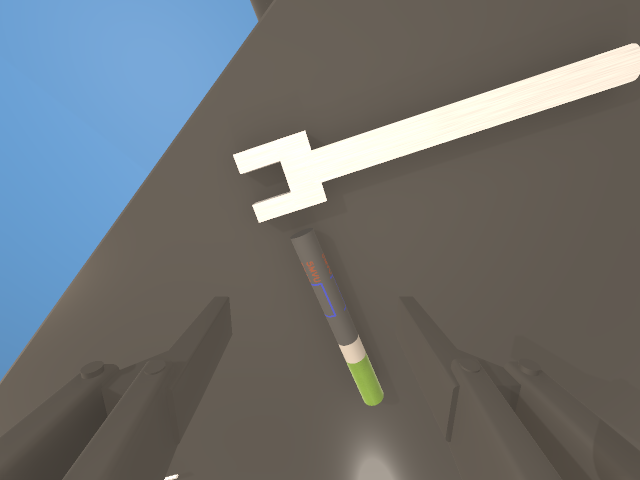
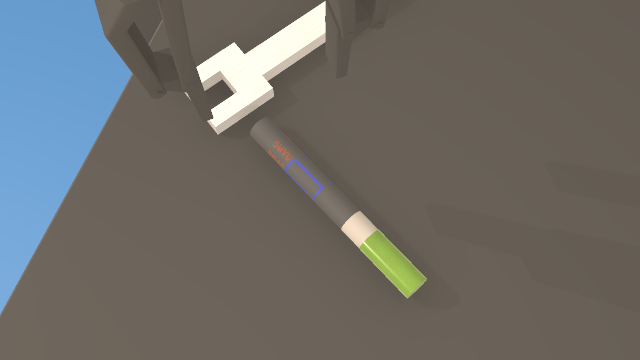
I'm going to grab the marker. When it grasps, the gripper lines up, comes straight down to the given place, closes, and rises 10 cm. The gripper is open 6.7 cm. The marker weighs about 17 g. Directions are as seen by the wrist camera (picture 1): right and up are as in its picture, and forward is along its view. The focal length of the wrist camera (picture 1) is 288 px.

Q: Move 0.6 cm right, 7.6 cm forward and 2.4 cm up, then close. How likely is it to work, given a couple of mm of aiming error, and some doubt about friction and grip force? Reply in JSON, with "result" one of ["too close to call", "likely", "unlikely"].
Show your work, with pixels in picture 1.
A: Open fingertips: (274, 250) and (375, 250)
Their height above the table: 0.6 cm
Way in: clear.
The fingers overlap it by 1.0 cm from their tips.
Width at the pads: 2.1 cm
Once gripped, the pads press on it head-on.
Weight: about 17 g
Center of mass: (340, 322), 5.6 cm horizontally from the middle of where it's gripped
The pads can hold that.
Answer: {"result": "likely"}
